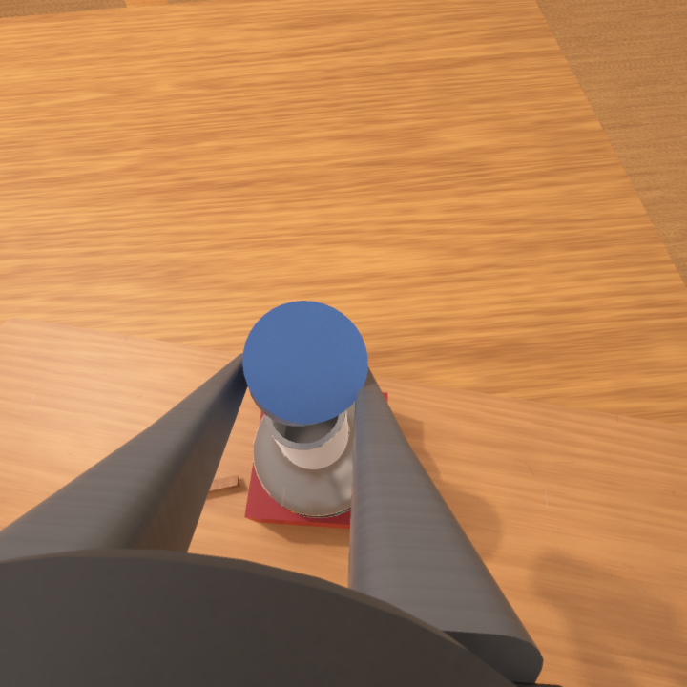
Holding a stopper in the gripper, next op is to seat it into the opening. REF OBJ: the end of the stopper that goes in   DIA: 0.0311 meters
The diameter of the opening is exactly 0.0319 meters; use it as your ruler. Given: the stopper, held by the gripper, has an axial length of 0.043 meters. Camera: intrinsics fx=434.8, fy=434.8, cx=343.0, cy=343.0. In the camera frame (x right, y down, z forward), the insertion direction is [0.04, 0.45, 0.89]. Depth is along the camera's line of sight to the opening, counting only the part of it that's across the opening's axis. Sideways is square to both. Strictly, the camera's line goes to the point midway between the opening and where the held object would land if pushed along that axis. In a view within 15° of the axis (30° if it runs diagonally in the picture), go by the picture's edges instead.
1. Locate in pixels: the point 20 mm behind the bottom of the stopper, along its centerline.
x=298, y=376

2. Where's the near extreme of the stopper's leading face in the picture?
x=303, y=422

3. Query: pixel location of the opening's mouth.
x=304, y=408

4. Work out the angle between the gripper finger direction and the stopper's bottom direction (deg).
45

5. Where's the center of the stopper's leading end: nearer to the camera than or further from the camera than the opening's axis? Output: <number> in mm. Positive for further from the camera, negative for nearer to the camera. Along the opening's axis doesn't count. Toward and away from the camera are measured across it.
-7.0

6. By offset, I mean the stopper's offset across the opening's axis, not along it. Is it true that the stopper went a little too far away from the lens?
No

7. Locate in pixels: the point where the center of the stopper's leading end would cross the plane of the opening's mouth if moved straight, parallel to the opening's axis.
x=306, y=423

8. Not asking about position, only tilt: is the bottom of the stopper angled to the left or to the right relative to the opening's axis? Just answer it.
left

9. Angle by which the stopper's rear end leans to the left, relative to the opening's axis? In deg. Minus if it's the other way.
-8

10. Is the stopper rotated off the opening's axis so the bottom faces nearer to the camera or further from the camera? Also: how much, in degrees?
16° further

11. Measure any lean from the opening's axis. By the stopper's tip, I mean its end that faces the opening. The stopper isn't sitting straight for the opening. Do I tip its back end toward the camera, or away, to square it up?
Away

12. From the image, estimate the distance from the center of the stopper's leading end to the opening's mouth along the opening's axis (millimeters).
46.2

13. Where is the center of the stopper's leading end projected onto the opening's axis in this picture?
x=290, y=368

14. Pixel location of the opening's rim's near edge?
x=317, y=440

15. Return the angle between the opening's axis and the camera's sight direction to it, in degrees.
20

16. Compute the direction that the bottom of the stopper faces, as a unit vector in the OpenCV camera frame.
[-0.20, 0.25, 0.95]

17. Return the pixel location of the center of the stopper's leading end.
x=292, y=386
